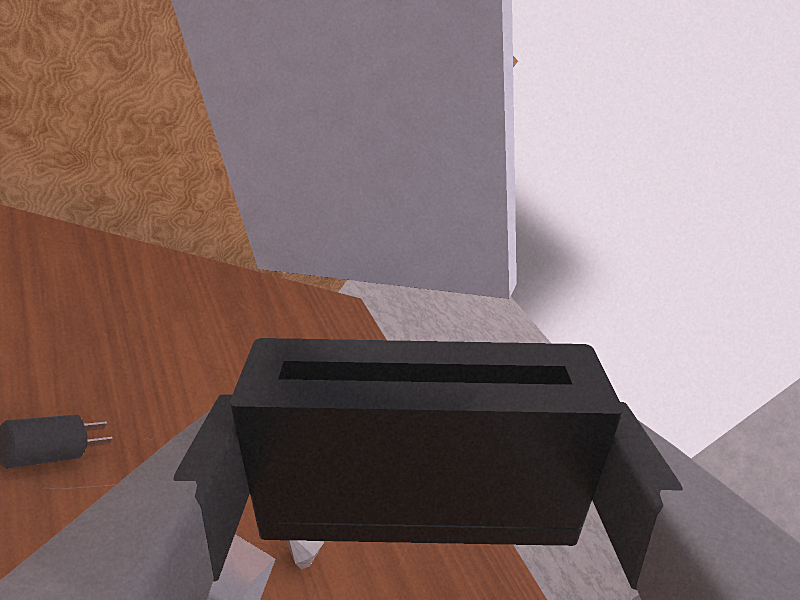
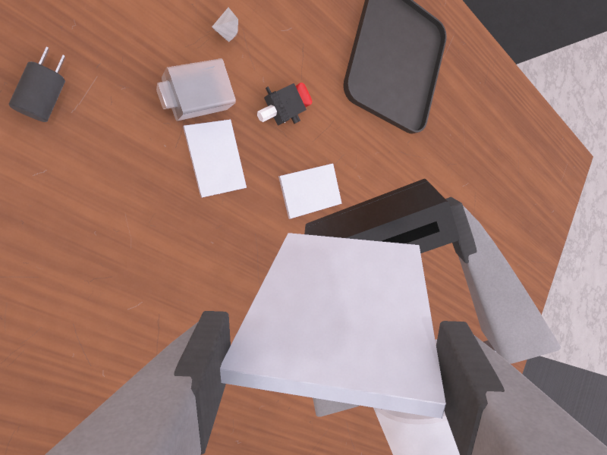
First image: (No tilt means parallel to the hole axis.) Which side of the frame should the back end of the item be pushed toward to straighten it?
Right
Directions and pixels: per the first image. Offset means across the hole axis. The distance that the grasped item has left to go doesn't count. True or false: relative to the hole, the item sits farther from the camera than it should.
True
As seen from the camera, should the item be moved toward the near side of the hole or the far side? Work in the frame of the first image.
near
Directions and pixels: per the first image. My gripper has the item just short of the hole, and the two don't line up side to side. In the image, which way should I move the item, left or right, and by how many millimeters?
Right, 9.3 mm
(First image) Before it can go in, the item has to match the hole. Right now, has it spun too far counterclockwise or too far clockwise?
clockwise
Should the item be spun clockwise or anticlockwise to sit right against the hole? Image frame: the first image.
anticlockwise
